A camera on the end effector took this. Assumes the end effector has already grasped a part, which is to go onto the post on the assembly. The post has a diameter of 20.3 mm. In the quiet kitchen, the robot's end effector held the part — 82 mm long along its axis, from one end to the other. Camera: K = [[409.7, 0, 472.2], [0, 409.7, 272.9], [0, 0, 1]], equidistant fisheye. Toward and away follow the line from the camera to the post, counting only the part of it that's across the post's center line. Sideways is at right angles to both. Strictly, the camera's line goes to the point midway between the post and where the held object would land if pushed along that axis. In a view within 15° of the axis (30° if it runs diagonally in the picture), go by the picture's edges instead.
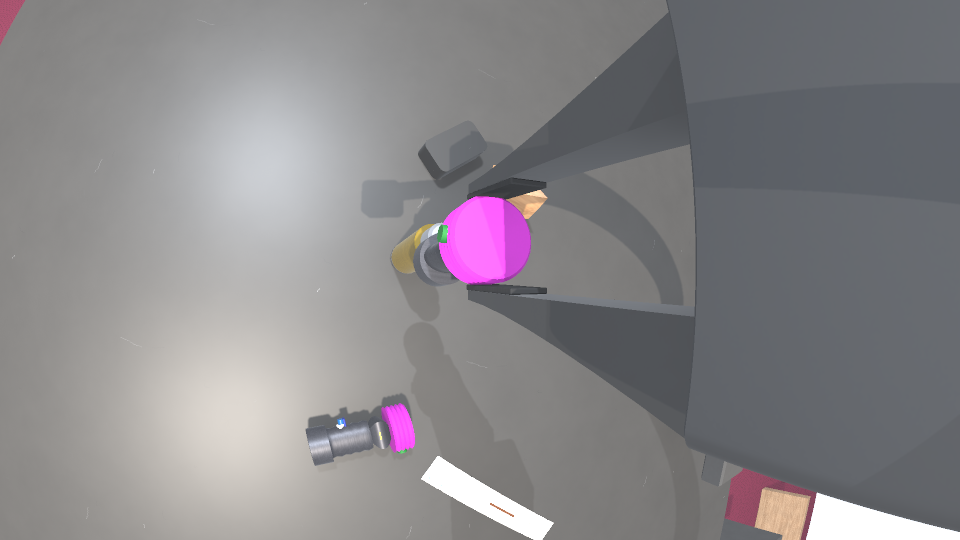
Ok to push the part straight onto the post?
No. Swing the part's back end 2° farther from the camera, pivoting on its leading end. Shift the part 12 mm up in the image and 16 mm farther from the camera. Then push it straight on.
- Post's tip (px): (443, 237)
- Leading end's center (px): (437, 261)
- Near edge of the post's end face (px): (433, 242)
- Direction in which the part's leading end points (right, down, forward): [-0.38, 0.10, 0.92]
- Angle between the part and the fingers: 7°
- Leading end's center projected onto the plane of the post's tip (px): (430, 264)
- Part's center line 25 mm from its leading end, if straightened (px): (452, 255)
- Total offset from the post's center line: 21 mm
